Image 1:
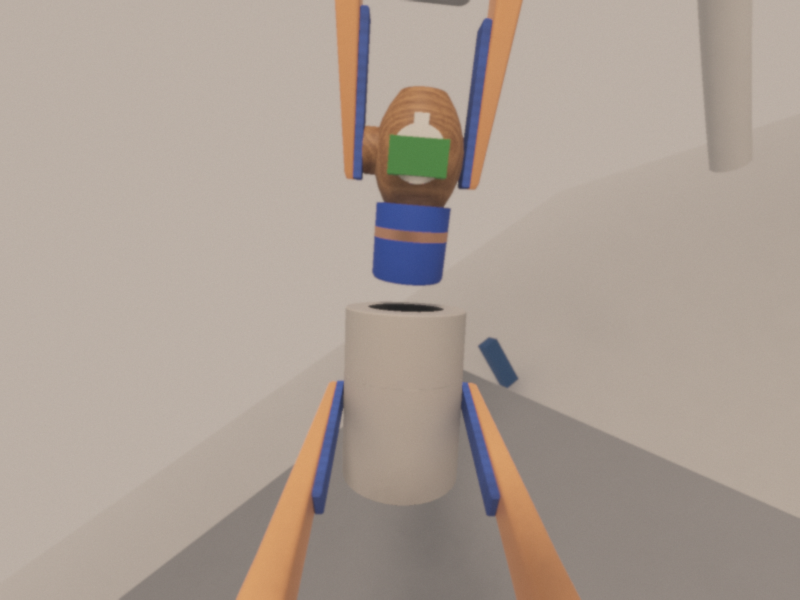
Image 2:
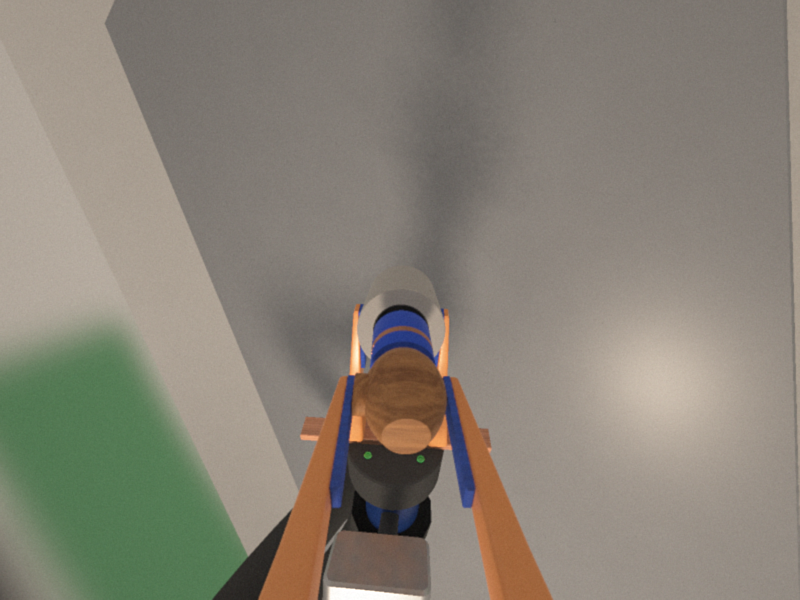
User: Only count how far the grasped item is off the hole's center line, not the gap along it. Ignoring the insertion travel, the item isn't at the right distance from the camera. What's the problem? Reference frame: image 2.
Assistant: It's too close to the camera.
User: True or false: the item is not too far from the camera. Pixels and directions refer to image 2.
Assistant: True
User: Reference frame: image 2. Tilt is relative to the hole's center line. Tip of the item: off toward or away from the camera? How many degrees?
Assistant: Toward, 11°
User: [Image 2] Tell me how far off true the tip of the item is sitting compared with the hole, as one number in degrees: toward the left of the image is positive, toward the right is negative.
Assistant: 2°
